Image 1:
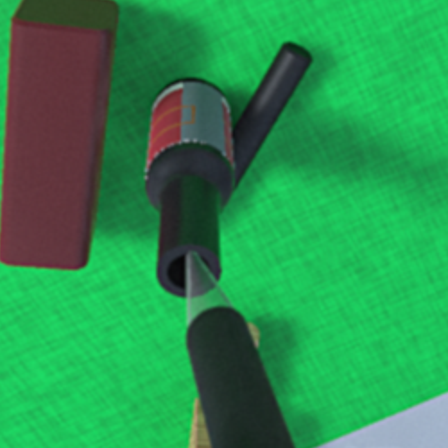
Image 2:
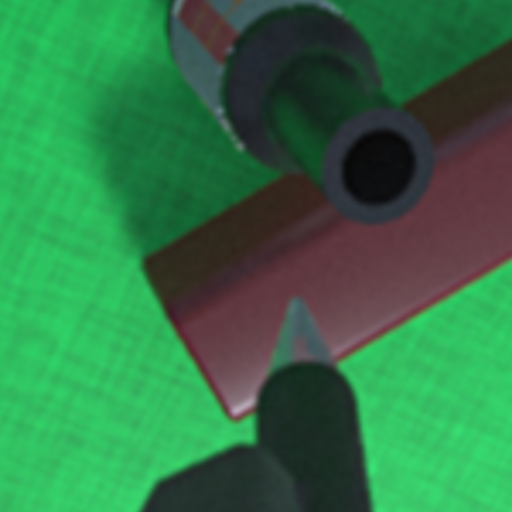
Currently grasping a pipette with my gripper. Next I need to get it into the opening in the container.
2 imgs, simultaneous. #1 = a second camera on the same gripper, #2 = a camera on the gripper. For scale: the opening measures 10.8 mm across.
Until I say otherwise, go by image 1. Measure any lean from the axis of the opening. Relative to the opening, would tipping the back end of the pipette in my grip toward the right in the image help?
No
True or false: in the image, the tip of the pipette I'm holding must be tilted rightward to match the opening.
True
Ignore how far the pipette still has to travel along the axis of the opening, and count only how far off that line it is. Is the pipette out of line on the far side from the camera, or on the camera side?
On the camera side, 20 mm.
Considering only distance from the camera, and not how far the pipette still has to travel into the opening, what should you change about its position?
Move it farther from the camera
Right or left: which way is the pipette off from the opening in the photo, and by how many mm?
Right, 1 mm
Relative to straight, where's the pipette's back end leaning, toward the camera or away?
It's leaning toward the camera.
